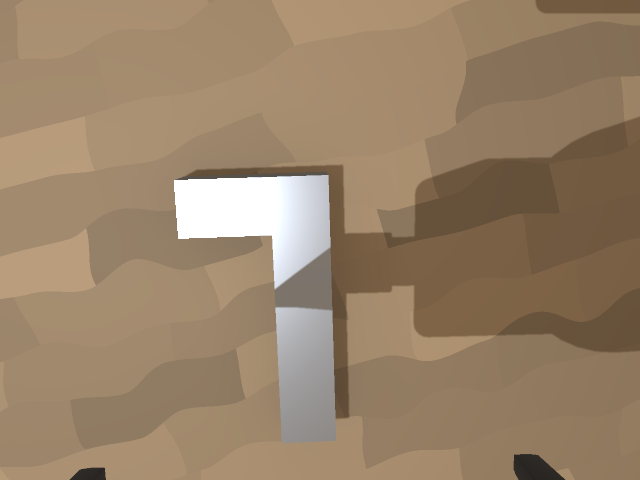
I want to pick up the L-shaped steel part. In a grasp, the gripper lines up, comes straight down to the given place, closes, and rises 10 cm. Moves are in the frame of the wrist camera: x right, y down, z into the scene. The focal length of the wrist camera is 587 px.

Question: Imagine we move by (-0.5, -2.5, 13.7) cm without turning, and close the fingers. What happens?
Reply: It's held firmly, and lifts cleanly.

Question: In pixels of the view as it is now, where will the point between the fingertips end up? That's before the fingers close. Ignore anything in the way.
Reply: (306, 308)

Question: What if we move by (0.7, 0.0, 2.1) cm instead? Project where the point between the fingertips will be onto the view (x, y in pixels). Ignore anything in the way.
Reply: (335, 440)

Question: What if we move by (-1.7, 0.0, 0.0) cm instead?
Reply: (245, 468)
